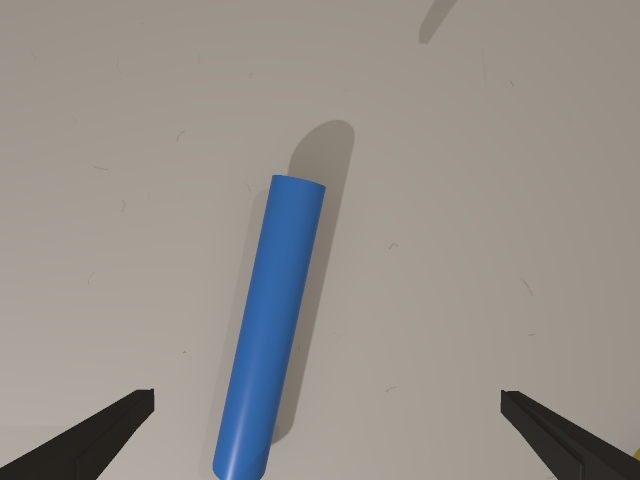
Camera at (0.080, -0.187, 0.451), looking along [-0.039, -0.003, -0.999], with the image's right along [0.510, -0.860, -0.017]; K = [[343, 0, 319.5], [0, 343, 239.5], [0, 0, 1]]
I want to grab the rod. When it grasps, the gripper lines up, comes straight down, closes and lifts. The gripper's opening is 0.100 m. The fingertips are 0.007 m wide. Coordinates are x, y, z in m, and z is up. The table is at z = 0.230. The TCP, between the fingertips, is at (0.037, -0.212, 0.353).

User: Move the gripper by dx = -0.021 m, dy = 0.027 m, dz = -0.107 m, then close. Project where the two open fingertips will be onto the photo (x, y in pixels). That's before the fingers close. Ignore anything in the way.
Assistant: (187, 317) and (352, 317)

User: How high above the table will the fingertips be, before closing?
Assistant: 0.016 m

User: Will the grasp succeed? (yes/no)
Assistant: yes

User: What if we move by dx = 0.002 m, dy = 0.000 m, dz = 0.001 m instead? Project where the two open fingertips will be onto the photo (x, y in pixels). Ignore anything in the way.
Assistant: (156, 395) and (506, 396)

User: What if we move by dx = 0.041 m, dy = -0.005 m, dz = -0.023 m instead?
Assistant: (254, 276) and (539, 276)
